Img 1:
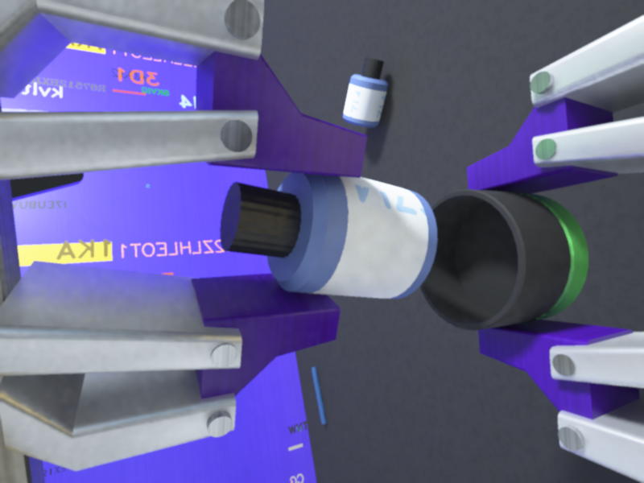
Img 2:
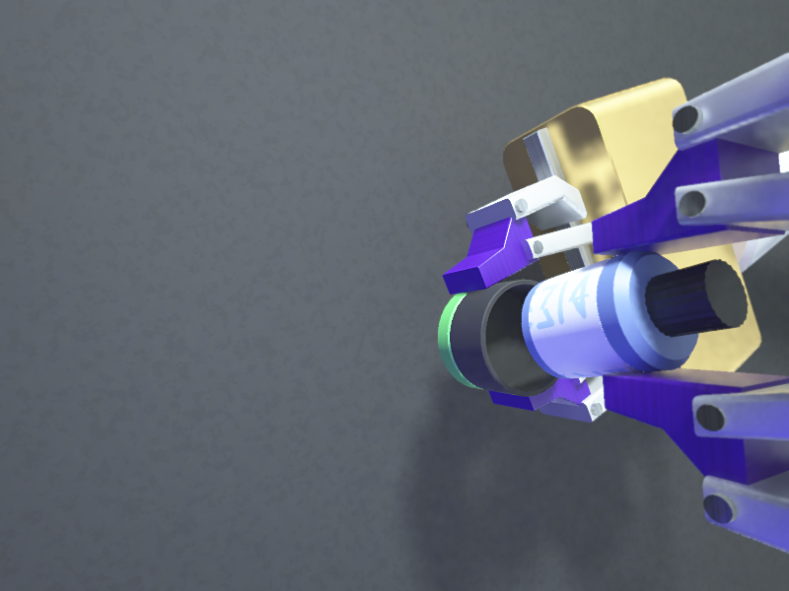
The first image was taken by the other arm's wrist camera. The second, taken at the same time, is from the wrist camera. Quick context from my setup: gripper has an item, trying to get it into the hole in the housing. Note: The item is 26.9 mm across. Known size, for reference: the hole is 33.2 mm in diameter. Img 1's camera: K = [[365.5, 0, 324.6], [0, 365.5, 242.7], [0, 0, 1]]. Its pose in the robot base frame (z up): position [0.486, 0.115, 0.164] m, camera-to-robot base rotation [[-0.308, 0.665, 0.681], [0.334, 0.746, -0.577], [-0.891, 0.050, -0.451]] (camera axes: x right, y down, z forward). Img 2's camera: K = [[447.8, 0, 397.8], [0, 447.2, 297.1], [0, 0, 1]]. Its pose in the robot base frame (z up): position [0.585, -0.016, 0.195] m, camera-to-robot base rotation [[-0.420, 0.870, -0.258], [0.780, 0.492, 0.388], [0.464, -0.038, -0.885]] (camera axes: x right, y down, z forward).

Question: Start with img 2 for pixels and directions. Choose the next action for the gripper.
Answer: Tilt the item's rear end 9° down in the image, pivoting on its leading end. Shift the item 2.3 mm down in the image and 5.1 mm away from the camera. Then guide it straight in.
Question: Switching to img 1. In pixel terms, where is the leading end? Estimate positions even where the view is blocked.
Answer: (401, 245)
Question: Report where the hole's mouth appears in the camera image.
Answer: (459, 259)
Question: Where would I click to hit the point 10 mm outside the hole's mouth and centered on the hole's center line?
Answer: (430, 260)
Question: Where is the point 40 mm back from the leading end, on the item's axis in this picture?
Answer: (247, 219)
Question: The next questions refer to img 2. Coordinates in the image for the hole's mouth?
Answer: (528, 337)
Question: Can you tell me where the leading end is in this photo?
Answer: (554, 329)
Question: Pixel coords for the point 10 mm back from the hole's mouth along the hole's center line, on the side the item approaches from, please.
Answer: (553, 337)
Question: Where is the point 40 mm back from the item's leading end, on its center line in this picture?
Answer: (707, 297)
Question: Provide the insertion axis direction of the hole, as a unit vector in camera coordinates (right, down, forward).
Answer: [-0.45, 0.07, 0.89]
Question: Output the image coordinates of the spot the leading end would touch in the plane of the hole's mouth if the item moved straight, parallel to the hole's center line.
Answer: (515, 330)
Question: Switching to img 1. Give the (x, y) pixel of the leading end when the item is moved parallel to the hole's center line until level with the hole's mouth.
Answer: (448, 244)
